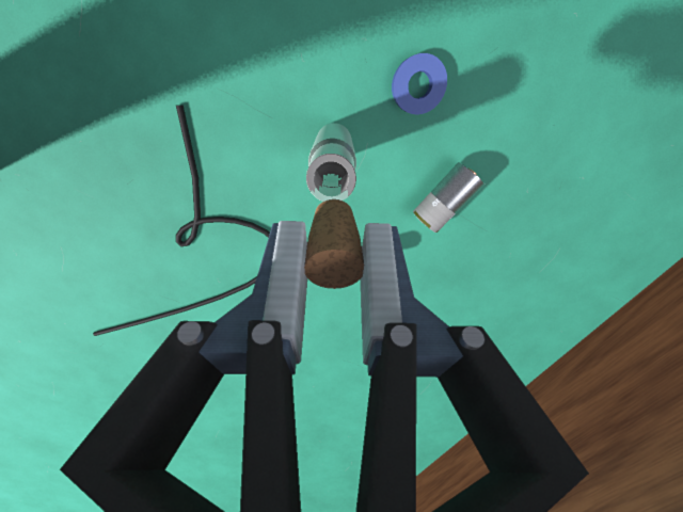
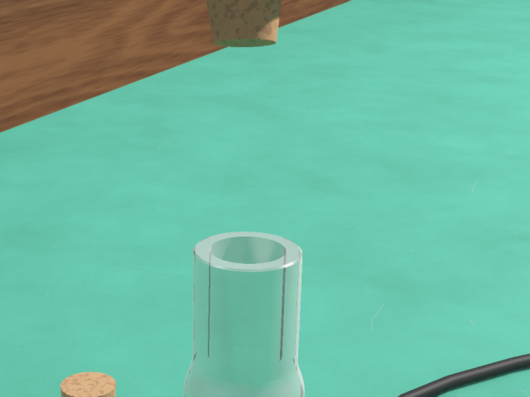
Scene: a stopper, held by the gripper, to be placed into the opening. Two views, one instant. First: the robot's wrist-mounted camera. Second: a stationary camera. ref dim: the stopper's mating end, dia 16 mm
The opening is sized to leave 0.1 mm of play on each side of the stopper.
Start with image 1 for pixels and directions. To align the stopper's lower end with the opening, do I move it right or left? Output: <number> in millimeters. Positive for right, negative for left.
-1.8

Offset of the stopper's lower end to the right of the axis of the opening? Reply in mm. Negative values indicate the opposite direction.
1.8
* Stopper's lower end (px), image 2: (244, 43)
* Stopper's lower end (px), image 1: (333, 214)
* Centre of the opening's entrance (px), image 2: (247, 249)
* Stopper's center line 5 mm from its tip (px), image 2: (244, 17)
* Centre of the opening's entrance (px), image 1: (331, 179)

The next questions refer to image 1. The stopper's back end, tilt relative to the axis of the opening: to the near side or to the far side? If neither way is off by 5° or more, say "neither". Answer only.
Far side

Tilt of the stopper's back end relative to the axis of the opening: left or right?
Right

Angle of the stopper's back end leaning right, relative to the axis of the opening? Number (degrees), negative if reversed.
2
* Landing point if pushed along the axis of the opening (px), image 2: (239, 250)
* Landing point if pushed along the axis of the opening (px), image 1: (335, 178)
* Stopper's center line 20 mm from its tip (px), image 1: (334, 258)

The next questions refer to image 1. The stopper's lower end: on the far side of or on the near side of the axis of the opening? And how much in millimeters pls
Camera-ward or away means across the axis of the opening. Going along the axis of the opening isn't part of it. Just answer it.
Near side, 0.5 mm
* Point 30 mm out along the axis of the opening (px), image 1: (329, 201)
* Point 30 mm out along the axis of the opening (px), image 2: (251, 111)
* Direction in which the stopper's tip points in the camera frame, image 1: [-0.02, -0.73, 0.68]
